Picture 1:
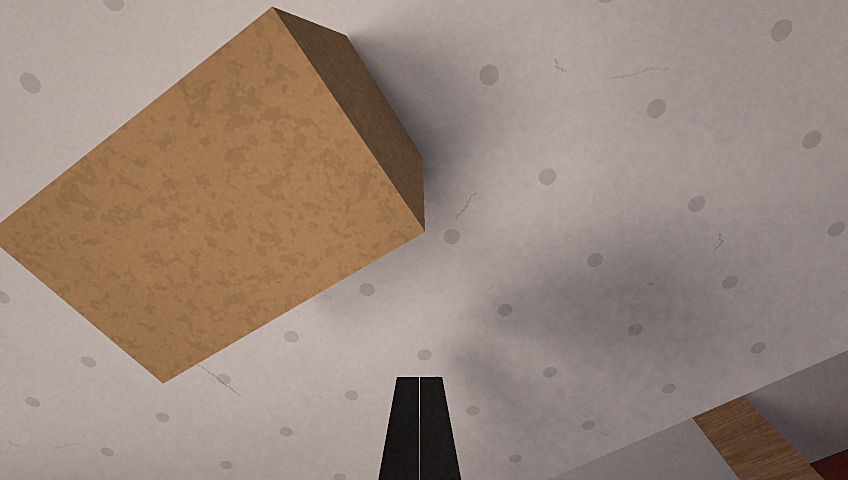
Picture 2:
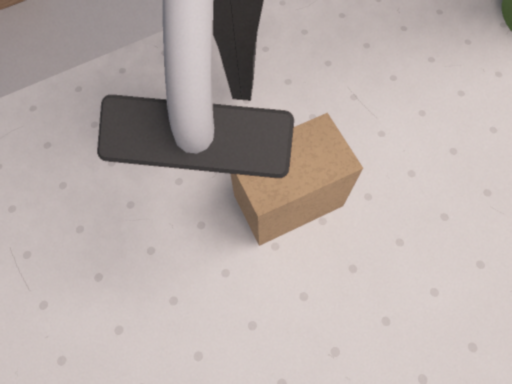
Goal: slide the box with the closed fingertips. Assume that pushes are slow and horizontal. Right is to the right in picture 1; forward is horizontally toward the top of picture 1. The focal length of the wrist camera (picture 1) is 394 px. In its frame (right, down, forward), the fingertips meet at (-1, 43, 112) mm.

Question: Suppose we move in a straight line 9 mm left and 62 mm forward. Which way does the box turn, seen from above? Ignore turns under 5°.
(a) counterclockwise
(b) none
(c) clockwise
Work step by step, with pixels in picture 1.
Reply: The push goes from (419, 390) to (377, 178).
In picture 1, it goes mostly up.
The center of mass is at (267, 184). Projected to the push's height, it's at (251, 197).
The push's line passes right of the center of mass.
Pushing up, right of the center of mass, turns it counterclockwise.
Answer: a
